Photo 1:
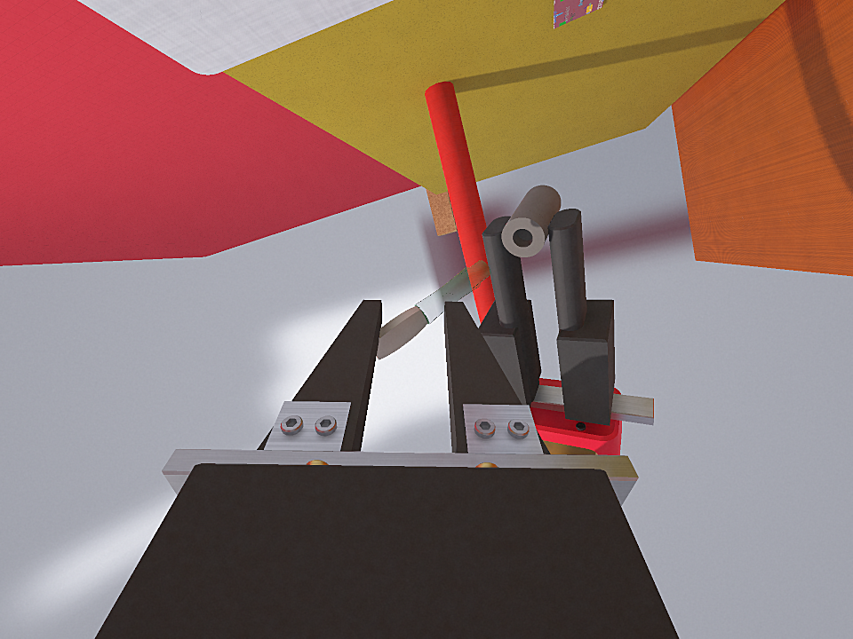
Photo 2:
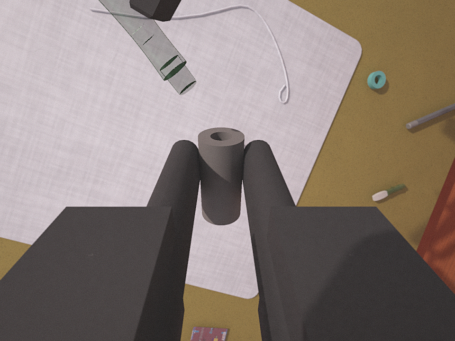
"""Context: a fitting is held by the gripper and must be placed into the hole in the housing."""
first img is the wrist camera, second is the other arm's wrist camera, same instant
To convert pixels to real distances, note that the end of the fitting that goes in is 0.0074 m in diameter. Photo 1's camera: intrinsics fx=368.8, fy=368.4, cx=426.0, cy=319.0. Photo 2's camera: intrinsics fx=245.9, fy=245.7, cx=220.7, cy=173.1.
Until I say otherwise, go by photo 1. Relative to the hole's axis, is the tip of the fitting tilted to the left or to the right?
Right
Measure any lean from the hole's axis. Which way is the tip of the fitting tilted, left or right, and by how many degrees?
Right, 20 degrees
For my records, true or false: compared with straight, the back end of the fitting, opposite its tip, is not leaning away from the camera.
False
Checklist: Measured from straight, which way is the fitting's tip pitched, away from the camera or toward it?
The tip is pitched 28° toward the camera.
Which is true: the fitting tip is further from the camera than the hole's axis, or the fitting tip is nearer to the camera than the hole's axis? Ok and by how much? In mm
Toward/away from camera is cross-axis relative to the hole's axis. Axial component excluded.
Further, 9.0 mm
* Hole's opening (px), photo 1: [522, 238]
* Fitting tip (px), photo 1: [485, 267]
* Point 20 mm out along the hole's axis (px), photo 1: [509, 261]
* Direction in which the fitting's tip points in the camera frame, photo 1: [0.78, -0.59, 0.21]
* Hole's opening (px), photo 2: [221, 136]
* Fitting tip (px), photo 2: [188, 88]
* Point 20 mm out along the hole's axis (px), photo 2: [221, 81]
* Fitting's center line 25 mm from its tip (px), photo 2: [131, 14]
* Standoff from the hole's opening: 18.5 mm
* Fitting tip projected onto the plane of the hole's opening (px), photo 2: [191, 139]
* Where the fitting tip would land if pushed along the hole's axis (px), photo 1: [498, 246]
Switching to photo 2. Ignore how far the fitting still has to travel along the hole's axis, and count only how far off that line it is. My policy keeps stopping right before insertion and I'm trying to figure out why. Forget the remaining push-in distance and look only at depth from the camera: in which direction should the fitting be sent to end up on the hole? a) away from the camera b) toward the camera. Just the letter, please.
a
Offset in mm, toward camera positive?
2.2 mm
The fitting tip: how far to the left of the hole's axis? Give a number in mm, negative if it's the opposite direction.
11.2
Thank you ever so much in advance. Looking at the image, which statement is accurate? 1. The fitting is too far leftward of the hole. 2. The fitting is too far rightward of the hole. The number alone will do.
1
